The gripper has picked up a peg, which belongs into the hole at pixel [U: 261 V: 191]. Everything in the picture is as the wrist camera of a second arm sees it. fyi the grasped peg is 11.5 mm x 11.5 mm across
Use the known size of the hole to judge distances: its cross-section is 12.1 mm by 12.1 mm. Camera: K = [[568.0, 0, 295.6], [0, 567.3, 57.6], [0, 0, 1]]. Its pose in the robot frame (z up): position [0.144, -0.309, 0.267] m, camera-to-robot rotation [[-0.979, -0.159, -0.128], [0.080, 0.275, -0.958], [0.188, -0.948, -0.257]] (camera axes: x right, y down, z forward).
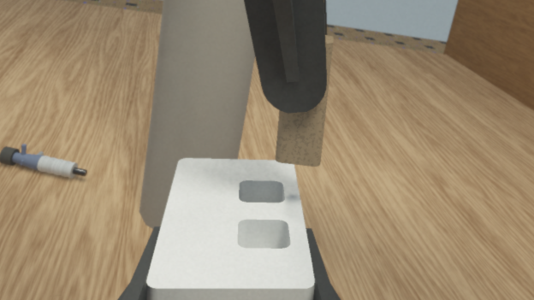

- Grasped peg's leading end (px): x=298, y=156

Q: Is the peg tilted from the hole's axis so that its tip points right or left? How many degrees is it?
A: 1° left

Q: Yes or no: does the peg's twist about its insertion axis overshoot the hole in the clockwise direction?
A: Yes

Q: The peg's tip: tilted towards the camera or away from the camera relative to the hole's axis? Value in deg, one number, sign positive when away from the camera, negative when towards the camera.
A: -2

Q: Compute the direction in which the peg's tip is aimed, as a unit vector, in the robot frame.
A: [-0.10, 0.05, -0.99]

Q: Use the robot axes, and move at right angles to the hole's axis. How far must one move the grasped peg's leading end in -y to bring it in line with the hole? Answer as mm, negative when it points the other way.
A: 3

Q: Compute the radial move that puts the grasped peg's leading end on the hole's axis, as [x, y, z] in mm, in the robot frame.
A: [8.8, -3.5, -1.2]
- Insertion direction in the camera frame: [-0.06, 0.96, 0.26]

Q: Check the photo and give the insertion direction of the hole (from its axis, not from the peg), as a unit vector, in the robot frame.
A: [-0.12, 0.01, -0.99]
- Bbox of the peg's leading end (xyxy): [274, 145, 321, 167]
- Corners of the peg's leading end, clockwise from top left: x=278, y=145, x=321, y=150, x=320, y=167, x=274, y=162

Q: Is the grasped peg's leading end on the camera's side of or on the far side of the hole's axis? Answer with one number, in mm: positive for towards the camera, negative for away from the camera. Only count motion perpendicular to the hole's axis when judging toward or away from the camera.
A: 3

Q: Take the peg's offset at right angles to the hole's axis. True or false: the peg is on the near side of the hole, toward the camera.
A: True

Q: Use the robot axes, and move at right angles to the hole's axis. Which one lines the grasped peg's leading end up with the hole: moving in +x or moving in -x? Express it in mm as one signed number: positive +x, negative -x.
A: 9
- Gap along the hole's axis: 12 mm
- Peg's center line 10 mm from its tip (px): x=302, y=119
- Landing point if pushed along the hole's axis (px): x=295, y=198
